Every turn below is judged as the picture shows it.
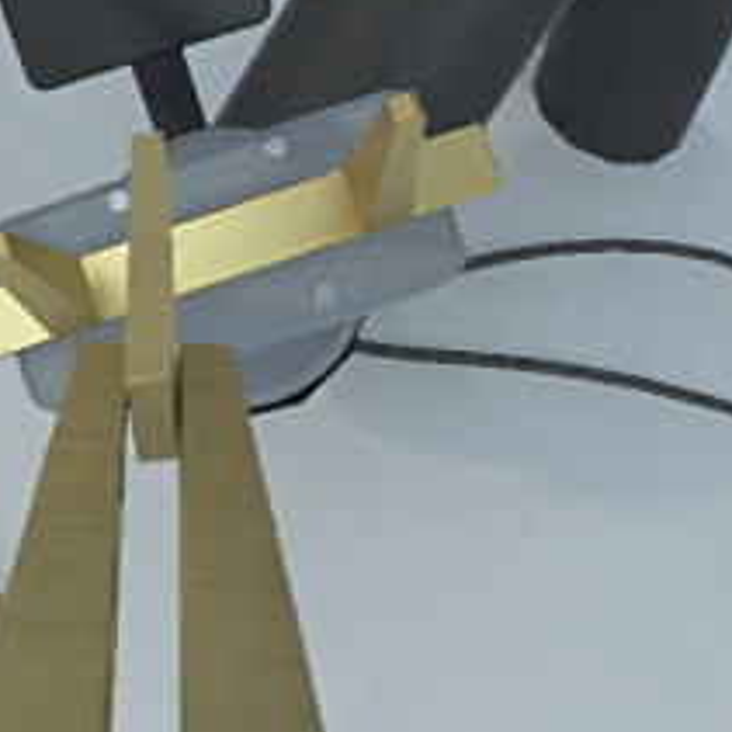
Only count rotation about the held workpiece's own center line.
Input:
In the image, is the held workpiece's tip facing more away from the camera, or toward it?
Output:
Away
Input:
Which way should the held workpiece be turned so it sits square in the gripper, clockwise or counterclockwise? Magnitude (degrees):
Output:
7.9 deg clockwise
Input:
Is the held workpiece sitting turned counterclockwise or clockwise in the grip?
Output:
Counterclockwise
